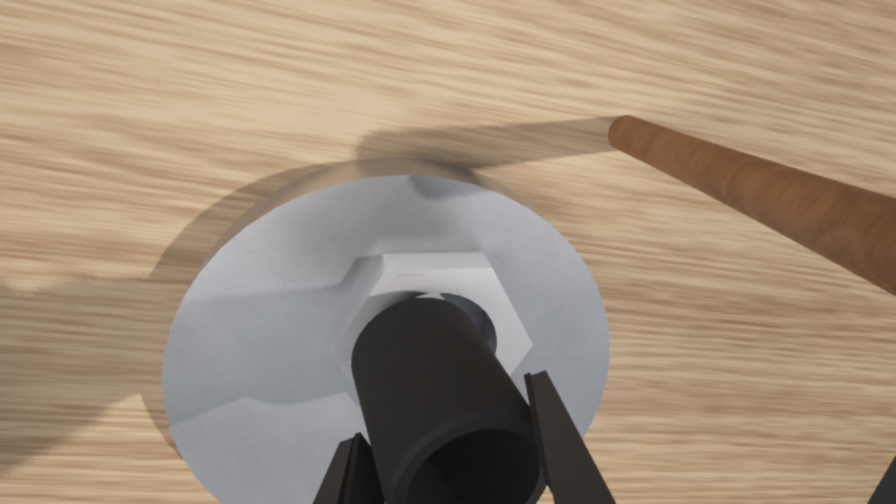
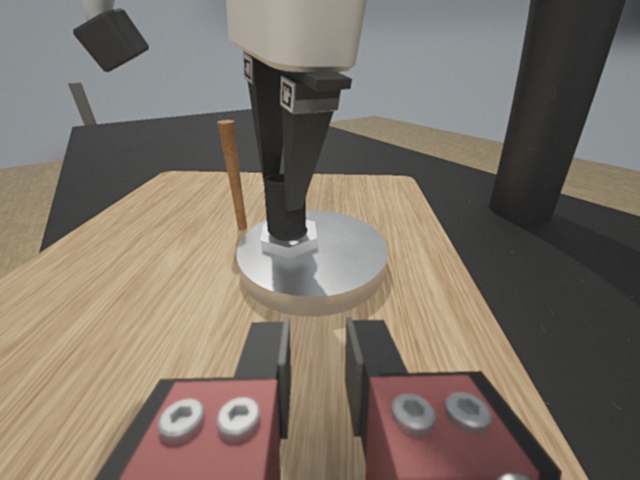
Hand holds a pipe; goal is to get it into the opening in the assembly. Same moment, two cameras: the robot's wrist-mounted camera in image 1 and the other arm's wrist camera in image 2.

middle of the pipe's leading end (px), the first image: [416, 355]
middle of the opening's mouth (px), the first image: [435, 349]
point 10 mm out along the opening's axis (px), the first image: [440, 369]
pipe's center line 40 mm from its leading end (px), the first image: [461, 455]
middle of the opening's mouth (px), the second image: [289, 230]
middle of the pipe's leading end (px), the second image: [286, 229]
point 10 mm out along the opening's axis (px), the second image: [288, 221]
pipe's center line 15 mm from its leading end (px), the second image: [286, 214]
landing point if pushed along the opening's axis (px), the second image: [287, 234]
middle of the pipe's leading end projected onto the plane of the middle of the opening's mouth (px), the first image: [414, 345]
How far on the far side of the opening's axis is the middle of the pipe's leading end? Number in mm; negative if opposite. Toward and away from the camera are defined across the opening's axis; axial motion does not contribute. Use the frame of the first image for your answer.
-3.2
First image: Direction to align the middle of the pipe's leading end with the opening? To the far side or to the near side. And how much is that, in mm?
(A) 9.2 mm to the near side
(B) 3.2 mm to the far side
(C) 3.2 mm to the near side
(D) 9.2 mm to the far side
B
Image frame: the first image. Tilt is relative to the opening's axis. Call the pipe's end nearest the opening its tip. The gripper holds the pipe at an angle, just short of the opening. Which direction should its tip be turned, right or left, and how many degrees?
Right, 7 degrees
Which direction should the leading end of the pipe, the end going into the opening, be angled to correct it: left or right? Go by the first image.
right
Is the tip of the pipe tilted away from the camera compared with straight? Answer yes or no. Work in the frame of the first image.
no
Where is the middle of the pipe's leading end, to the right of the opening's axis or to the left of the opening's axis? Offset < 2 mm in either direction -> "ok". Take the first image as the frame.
left
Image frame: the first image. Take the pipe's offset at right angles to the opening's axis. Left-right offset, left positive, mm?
5.6 mm
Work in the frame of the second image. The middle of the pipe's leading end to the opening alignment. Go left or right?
right
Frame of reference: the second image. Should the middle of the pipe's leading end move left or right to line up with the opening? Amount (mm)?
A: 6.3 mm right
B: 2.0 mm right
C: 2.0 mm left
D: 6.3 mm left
B
